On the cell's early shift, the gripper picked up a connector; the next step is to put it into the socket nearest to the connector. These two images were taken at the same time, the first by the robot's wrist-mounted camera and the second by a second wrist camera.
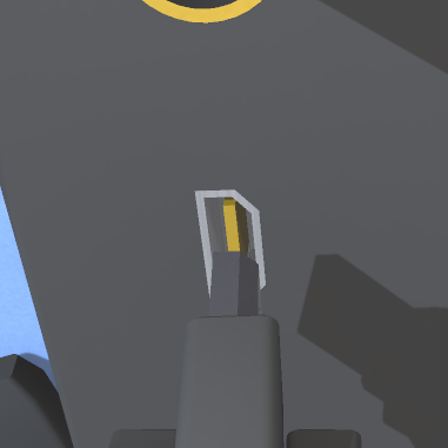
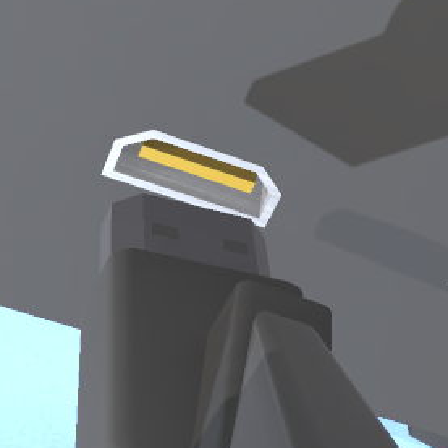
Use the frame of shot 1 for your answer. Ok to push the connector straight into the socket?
Not yet. Tilt the connector's rear end 5 degrees left and 9 degrees toward the camera, pivoting on its tip. Turn it 2 degrees counterclockwise, as seen from its rear end. Move the connector 2 mm left and 1 mm away from the camera. Then push it straight in.
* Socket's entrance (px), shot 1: (232, 249)
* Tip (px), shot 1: (239, 294)
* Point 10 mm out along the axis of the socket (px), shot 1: (223, 306)
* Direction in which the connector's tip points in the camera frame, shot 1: [-0.06, -0.65, 0.76]
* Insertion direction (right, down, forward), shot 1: [0.00, -0.52, 0.85]
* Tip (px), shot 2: (188, 223)
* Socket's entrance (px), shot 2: (196, 175)
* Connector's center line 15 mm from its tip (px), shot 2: (198, 360)
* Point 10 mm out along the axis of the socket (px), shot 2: (182, 250)
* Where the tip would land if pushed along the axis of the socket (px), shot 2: (199, 161)
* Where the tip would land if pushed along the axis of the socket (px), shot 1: (246, 247)
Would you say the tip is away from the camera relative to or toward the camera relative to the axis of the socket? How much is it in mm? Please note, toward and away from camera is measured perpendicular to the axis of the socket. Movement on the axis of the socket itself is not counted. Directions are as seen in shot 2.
Toward, 2 mm
